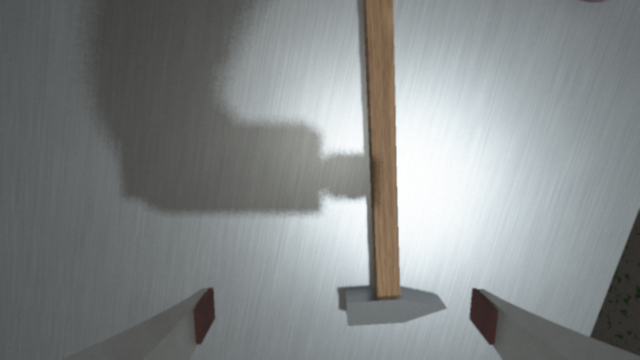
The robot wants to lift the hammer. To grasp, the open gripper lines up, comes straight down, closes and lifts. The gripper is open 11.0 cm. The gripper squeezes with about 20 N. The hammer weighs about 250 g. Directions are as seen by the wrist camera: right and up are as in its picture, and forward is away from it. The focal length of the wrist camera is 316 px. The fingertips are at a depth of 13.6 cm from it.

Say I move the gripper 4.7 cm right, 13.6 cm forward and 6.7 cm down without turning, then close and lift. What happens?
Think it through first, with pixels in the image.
Open fingertips: [321, 319] and [449, 319]
Their height above the table: 0.6 cm
Way in: clear.
The fingers overlap it by 1.5 cm from their tips.
They only catch its edge, so the first finger pushes it aside.
Answer: A finger catches its edge, and pushes it aside.
